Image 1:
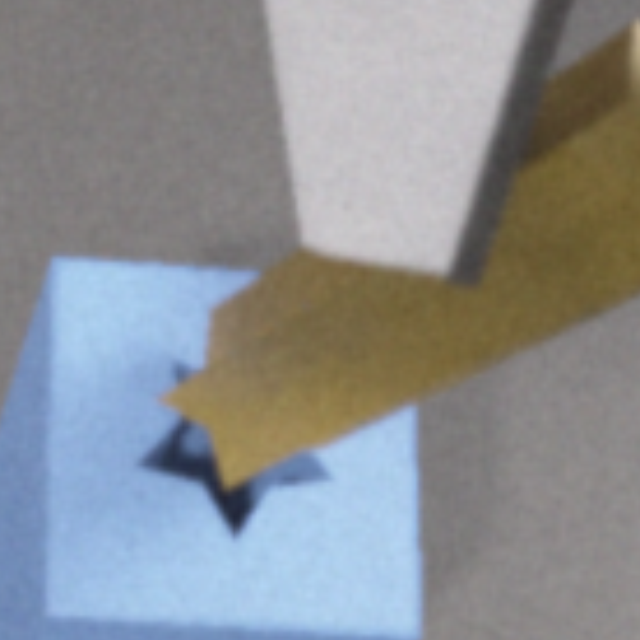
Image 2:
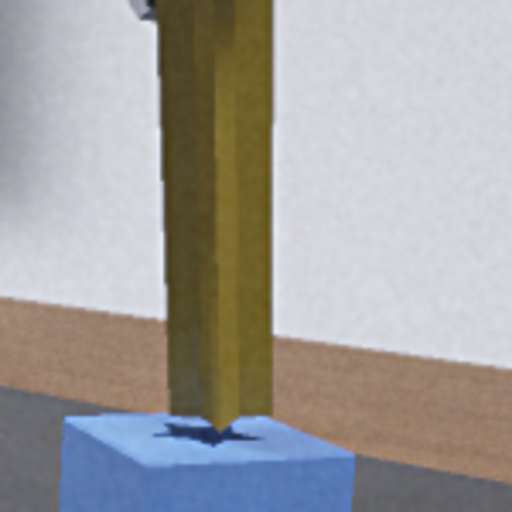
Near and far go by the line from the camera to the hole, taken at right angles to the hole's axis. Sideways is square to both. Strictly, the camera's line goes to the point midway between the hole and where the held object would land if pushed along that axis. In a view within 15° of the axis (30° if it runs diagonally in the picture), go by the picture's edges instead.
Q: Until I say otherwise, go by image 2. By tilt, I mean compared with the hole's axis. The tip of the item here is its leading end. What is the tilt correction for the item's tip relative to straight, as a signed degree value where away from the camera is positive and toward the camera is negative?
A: -13°
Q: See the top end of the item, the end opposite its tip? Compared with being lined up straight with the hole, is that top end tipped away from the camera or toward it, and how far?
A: Toward the camera, 13 degrees.
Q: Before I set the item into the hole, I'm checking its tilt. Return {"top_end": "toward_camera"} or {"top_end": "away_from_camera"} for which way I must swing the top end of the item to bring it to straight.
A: {"top_end": "away_from_camera"}
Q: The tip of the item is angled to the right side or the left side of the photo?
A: It is angled to the right side.
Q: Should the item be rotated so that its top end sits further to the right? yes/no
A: yes
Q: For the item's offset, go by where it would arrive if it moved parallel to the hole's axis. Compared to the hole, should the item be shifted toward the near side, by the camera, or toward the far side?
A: Toward the near side, 1 mm.
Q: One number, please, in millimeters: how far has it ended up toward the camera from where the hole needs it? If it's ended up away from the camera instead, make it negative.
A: -1 mm
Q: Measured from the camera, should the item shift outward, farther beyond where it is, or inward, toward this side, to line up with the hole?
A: Inward
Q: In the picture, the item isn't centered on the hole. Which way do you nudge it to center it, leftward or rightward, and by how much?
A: Leftward, 2 mm
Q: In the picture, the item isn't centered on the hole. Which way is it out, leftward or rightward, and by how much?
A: Rightward, 2 mm
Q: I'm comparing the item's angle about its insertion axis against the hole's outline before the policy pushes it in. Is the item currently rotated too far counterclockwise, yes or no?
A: No.
